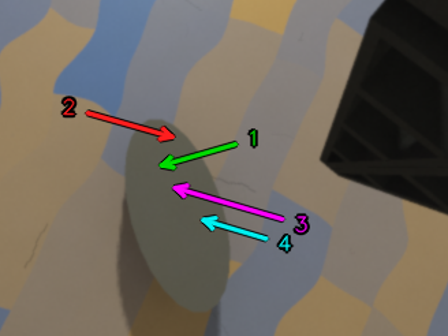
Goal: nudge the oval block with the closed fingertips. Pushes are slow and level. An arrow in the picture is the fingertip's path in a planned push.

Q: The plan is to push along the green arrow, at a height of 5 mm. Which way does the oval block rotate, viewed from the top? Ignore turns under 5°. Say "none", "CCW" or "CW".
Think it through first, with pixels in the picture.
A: The push goes from [235, 144] to [161, 165].
In the picture, it goes mostly left.
The center of mass is at [173, 209].
The push's line passes above the center of mass.
Pushing left, above the center of mass, turns it counterclockwise.
Answer: CCW
